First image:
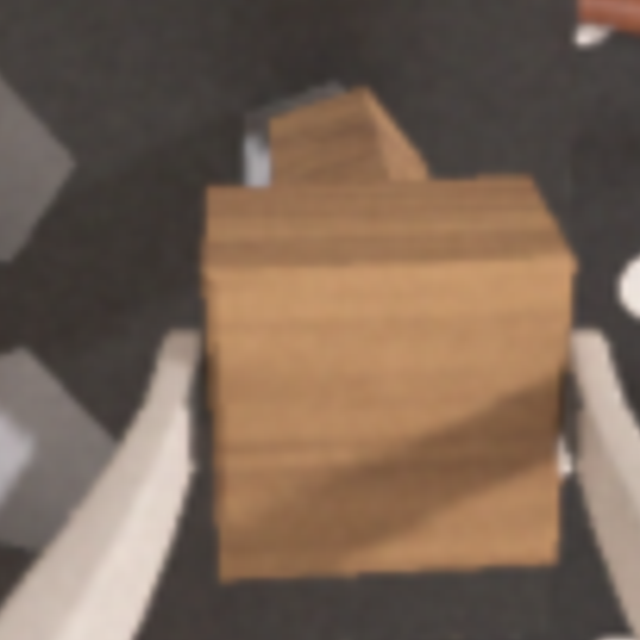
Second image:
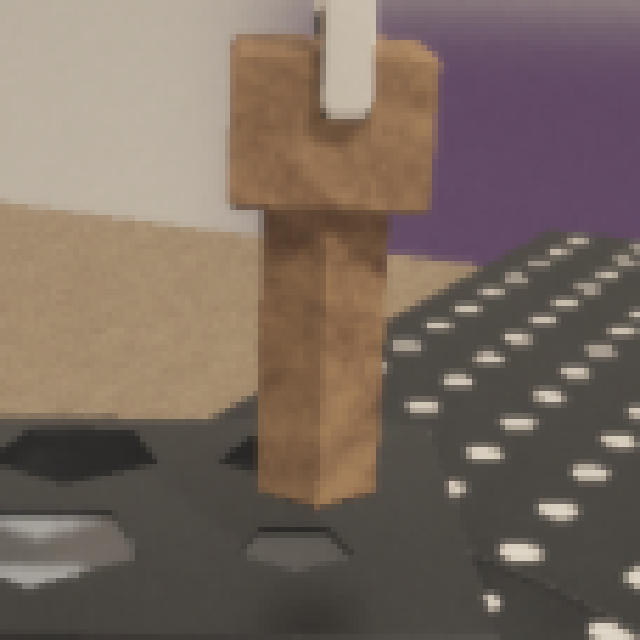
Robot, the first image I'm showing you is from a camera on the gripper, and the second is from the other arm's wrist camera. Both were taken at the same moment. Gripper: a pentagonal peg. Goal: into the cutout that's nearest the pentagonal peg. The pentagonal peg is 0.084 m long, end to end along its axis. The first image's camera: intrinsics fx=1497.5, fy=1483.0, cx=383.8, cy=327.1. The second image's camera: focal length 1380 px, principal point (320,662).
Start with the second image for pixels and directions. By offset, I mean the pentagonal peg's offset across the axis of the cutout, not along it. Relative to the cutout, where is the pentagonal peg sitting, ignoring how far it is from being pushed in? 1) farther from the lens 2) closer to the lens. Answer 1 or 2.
2
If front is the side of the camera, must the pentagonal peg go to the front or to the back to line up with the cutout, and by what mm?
To the back, 3.1 mm.
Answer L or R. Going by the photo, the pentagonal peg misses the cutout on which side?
R
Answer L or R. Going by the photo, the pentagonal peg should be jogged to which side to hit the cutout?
L
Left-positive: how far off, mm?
-4.0 mm
